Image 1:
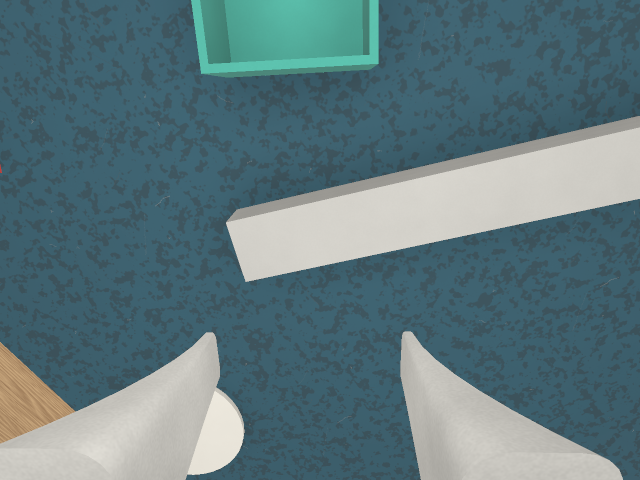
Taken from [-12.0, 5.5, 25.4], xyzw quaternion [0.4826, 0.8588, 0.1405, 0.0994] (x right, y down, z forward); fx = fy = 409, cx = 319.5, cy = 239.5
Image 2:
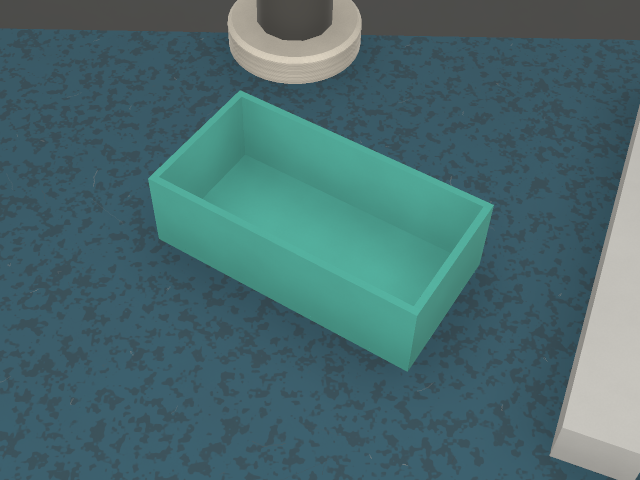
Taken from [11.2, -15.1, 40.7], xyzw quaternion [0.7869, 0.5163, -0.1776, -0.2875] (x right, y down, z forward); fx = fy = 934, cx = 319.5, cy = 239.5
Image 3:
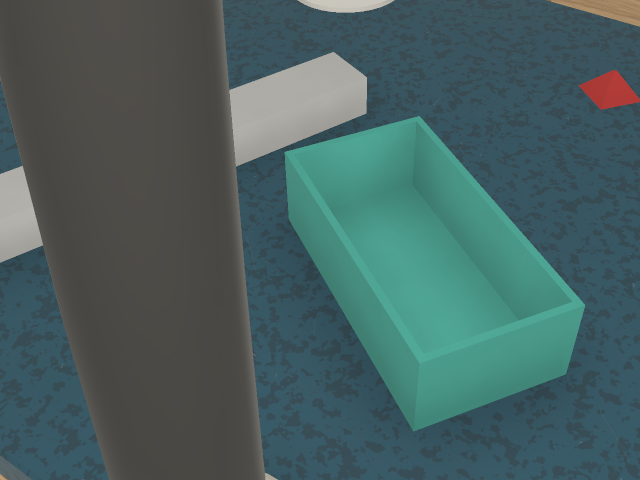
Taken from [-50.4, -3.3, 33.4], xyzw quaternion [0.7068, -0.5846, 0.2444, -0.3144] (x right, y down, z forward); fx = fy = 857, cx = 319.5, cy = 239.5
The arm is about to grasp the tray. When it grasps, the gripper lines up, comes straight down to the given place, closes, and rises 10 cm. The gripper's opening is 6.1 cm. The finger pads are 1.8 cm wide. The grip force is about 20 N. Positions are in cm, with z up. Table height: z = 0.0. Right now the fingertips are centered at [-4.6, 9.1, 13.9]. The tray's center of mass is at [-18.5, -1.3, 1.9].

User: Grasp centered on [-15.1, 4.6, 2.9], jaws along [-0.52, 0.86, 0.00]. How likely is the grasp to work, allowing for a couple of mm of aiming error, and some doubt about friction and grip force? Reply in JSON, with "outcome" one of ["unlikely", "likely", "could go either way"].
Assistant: {"outcome": "likely"}
